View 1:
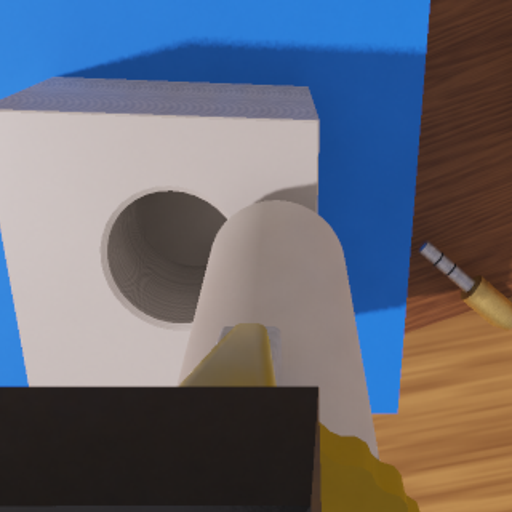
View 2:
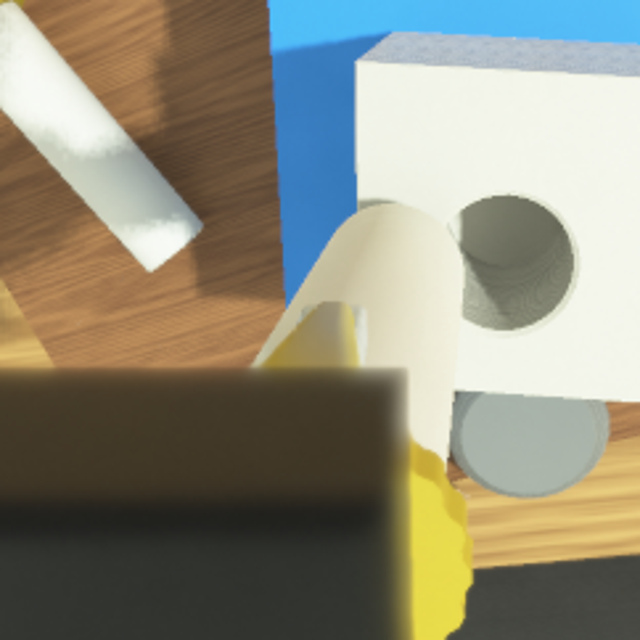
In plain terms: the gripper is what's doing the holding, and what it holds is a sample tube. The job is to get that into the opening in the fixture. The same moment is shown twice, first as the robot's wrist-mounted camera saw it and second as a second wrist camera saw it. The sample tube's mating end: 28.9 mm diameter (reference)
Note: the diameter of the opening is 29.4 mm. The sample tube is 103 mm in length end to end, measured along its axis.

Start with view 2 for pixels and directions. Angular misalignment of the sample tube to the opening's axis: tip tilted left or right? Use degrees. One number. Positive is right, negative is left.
-1

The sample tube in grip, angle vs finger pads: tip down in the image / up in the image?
down

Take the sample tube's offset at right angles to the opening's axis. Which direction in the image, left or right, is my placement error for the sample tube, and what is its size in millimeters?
Left, 22.0 mm

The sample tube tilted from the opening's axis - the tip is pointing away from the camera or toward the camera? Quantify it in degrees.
away, 2°

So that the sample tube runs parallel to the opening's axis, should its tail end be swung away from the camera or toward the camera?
away

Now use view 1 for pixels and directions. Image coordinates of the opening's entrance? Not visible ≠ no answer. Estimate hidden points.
[175, 261]

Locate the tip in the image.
[277, 267]

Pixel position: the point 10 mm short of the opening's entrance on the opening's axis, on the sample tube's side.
[170, 275]

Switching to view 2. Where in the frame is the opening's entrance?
[503, 267]

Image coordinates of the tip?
[394, 274]

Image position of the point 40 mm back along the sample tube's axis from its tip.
[370, 345]

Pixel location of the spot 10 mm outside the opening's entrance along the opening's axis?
[503, 283]

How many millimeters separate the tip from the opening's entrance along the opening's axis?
6.0 mm

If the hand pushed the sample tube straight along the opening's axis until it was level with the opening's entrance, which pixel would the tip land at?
[397, 264]

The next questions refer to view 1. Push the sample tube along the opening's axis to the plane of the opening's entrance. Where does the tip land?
[277, 259]
